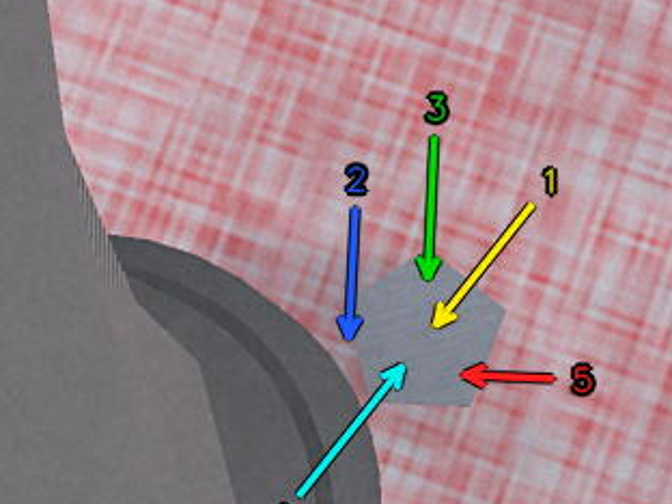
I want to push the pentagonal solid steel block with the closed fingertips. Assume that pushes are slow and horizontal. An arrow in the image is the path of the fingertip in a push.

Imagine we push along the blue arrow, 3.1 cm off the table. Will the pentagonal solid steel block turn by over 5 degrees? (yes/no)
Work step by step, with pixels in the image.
The push goes from (355, 209) to (348, 336).
In the image, it goes mostly down.
The center of mass is at (424, 337).
The push's line passes left of the center of mass.
Pushing down, left of the center of mass, turns it counterclockwise.
Answer: yes
